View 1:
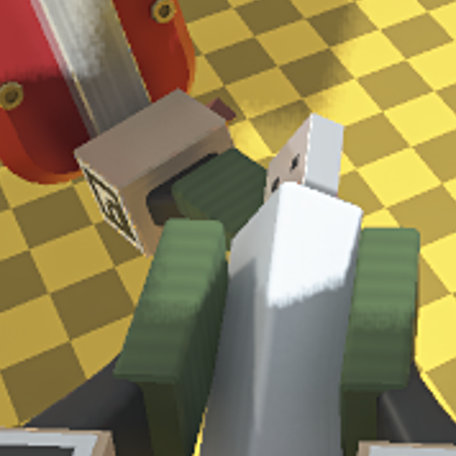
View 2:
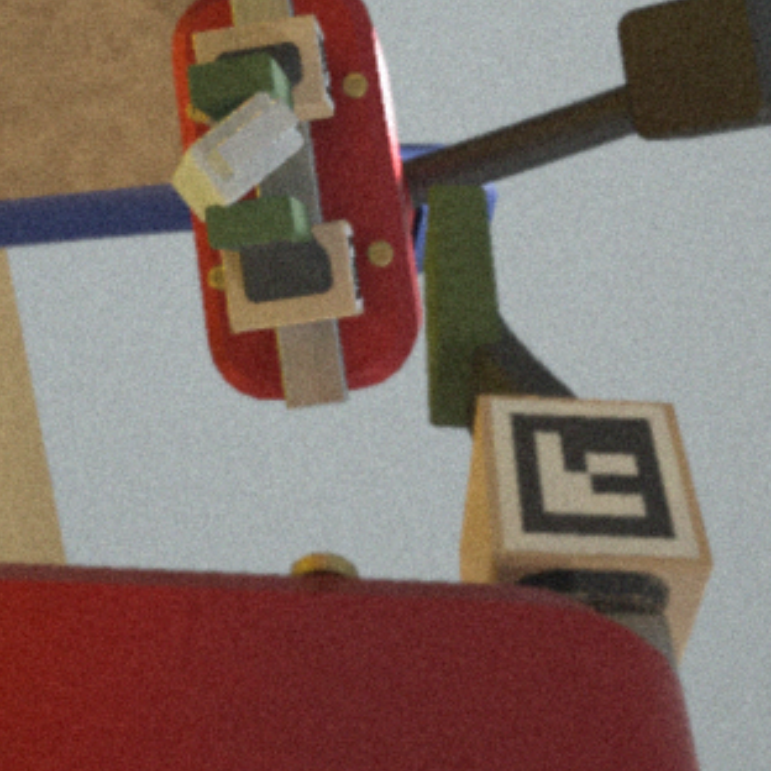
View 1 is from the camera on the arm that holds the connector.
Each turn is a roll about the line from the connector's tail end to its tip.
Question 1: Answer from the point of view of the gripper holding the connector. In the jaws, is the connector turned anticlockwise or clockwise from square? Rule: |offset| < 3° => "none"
Clockwise
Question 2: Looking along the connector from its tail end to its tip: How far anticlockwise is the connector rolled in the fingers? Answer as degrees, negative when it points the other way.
-32
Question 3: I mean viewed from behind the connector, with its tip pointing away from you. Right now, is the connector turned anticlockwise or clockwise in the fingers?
Clockwise
